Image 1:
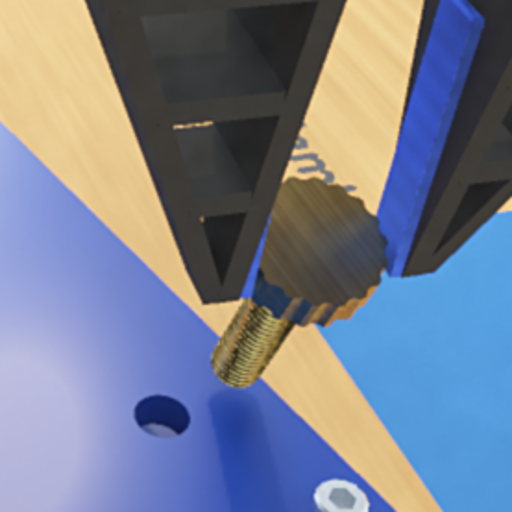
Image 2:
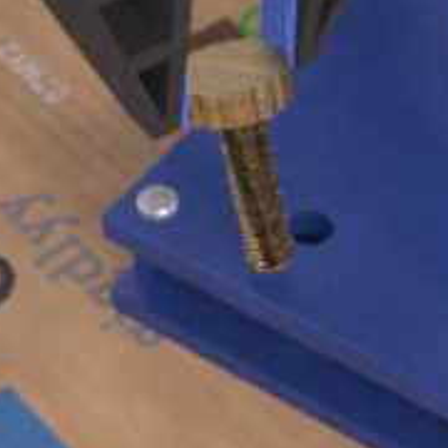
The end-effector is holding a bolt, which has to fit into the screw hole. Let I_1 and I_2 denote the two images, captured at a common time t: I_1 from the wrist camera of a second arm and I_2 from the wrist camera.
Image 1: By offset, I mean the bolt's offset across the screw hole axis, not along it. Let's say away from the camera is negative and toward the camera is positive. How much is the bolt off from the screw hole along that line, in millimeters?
-7 mm

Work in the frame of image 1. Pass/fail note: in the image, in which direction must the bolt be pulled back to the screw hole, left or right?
Left

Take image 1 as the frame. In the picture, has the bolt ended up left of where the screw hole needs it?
No

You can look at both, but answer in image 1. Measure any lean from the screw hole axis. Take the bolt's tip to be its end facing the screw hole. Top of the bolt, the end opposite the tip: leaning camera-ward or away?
Camera-ward

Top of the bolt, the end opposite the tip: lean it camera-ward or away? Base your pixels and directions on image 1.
Away
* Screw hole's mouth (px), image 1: [161, 416]
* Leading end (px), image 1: [235, 365]
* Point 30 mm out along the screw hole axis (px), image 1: [202, 207]
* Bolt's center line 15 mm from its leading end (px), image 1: [274, 304]
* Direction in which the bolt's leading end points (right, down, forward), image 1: [-0.14, 0.52, 0.84]
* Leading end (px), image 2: [271, 259]
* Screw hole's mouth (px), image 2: [310, 227]
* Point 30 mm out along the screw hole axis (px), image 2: [323, 64]
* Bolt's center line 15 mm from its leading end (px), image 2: [250, 163]
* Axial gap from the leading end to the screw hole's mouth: 3 mm
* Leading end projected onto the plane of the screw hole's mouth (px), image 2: [271, 274]
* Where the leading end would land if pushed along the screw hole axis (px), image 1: [231, 384]
